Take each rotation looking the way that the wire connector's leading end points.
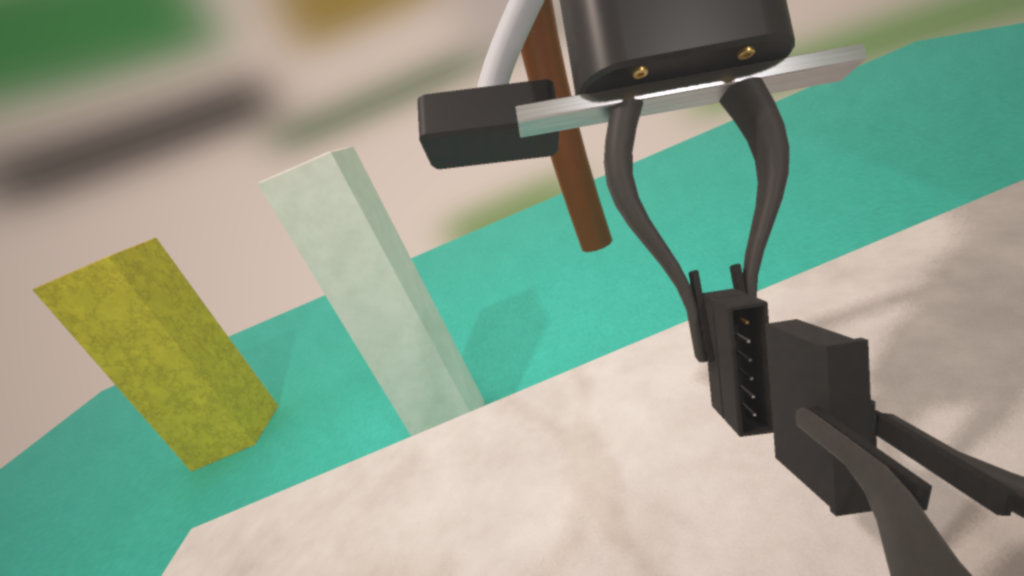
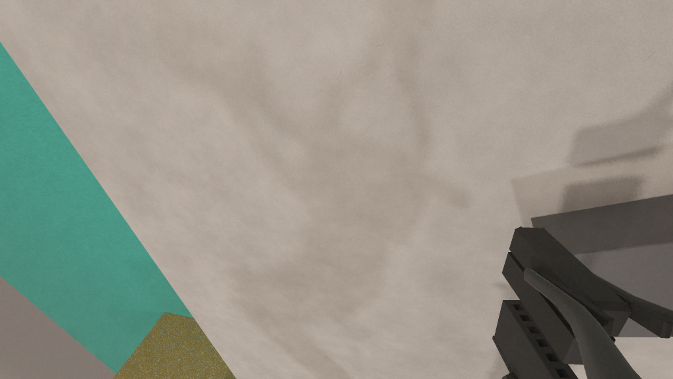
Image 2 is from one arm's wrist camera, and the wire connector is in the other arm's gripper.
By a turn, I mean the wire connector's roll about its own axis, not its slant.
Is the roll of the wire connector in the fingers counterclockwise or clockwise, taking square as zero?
counterclockwise
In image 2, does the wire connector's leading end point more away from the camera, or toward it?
toward
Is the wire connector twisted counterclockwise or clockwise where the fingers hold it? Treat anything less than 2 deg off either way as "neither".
counterclockwise
